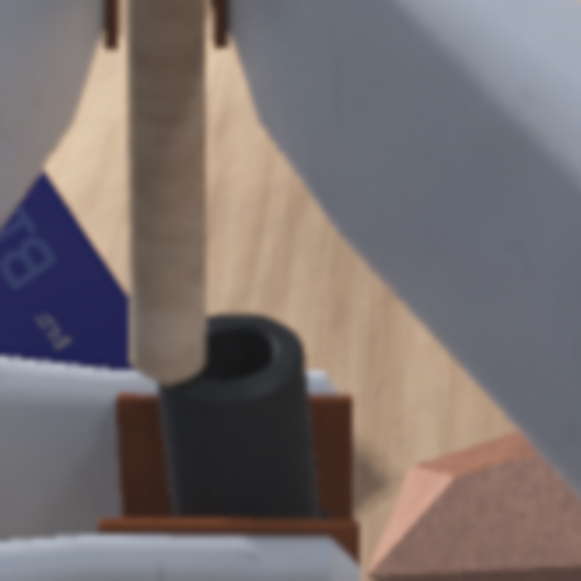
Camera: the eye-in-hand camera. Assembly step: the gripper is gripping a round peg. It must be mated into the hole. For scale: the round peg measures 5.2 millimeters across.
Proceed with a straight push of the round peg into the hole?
Not yet. Swing the round peg's back end 5° left and 4° away from the camera, pivoting on its leading end. Move the round peg 4.3 mm right and 1.2 mm away from the camera. Then guide it straight in.
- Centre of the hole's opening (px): (229, 351)
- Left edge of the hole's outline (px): (183, 356)
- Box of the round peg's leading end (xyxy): [138, 345, 197, 382]
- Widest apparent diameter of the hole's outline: 91 px
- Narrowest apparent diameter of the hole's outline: 52 px
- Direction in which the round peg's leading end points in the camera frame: [0.00, 0.91, 0.41]
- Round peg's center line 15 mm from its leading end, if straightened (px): (144, 170)
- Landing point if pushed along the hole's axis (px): (168, 368)
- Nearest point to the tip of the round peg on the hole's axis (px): (228, 346)
